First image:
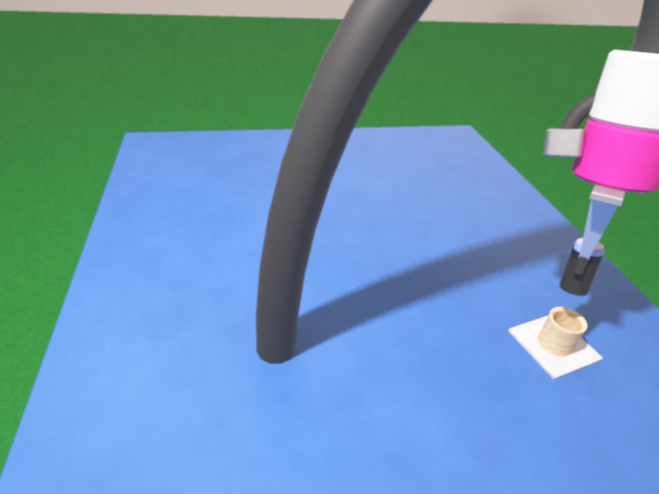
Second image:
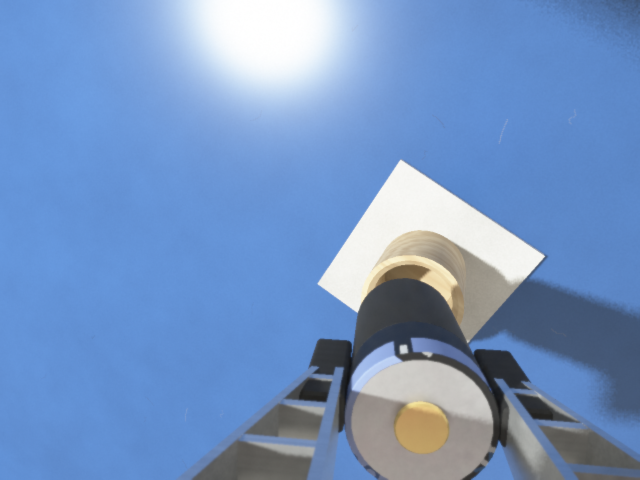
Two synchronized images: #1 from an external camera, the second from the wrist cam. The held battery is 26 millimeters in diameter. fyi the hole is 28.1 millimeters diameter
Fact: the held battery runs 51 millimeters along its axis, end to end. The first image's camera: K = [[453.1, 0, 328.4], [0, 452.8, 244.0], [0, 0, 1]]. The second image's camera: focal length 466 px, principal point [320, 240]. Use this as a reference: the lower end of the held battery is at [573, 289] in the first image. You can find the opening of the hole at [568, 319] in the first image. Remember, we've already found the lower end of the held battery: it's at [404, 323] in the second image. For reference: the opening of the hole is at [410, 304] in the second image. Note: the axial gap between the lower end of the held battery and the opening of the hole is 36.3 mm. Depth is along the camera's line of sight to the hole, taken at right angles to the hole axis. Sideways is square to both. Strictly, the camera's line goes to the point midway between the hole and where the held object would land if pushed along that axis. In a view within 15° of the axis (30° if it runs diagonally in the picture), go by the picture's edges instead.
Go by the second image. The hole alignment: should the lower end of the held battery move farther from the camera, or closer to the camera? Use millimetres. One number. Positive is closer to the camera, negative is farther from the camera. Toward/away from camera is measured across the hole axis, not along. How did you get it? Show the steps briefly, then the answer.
The second image: tip at [404, 323], hole at [410, 304]
The first image: tip at [573, 289], hole at [568, 319]
Let g be the gap along the axis, d the offset away from the second image's camera, and s the offset to the right in the second image
s ≈ -0.1 mm
In the second image it looks 5.7 mm out along the axis: 0.4 g + 0.92 d = 5.7
In the first image it looks 29.2 mm out along the axis: 0.78 g - 0.1 d + 0.62 s = 29.2
Solving: g = 36.3 mm, d = -9.6 mm
Final answer: -9.6
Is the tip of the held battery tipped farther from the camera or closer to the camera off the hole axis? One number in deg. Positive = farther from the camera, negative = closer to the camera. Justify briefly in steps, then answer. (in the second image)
Tip at [404, 323]
50 mm back along its center line: [420, 425]
If it were straight, that would be at [364, 443]
The difference has a component of 33.8 px closer to the camera
At about 4.84 px/mm, that's 33.8 / 4.84 = 7.0 mm
Its tail end leans asin(7.0 / 50) = 8° that way, so its tip points farther from the camera
Final answer: +8
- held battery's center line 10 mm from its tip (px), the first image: [576, 280]
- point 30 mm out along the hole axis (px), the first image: [580, 299]
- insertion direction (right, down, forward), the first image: [-0.06, 0.78, 0.62]
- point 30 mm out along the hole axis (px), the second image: [398, 343]
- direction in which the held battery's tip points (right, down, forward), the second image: [0.12, -0.17, 0.98]
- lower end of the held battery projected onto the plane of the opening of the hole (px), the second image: [418, 280]
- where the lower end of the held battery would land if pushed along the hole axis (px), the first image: [559, 314]
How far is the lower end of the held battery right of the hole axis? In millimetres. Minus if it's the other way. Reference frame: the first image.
-9.4
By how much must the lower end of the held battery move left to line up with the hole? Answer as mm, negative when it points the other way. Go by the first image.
-9.4
